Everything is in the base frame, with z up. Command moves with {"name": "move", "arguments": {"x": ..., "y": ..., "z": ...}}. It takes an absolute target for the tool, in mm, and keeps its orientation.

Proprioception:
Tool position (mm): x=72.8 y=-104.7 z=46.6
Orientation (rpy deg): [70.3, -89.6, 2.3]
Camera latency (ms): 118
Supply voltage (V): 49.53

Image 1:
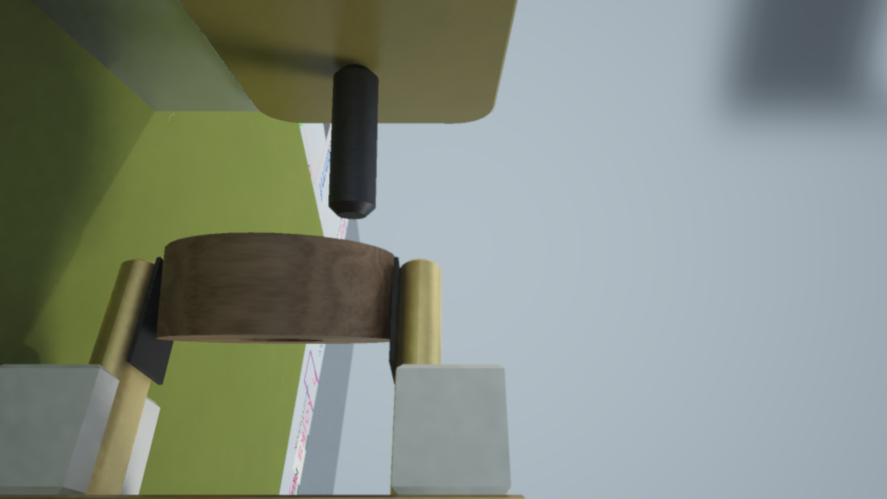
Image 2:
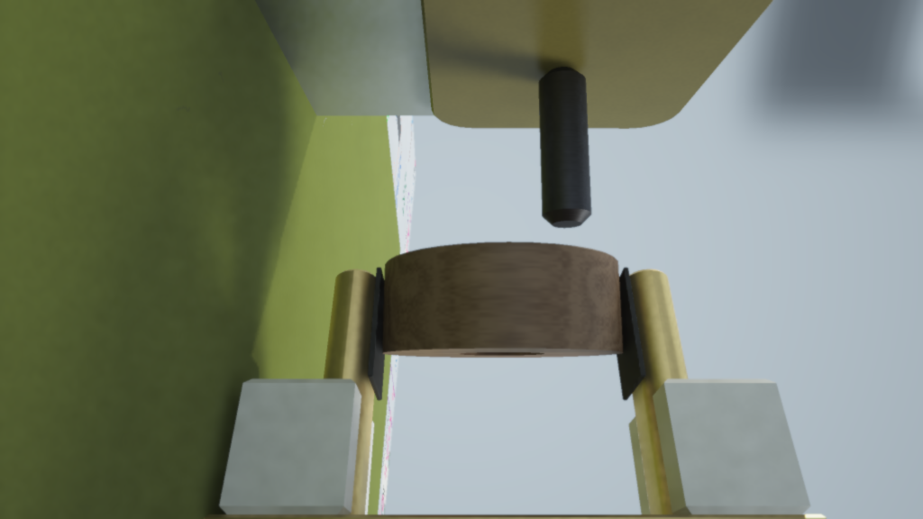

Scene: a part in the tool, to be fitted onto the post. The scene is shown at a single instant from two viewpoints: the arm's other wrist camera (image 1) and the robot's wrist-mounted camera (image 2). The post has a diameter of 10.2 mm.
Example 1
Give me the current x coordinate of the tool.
72.8
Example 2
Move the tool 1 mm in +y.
{"name": "move", "arguments": {"x": 72.8, "y": -103.7, "z": 46.6}}
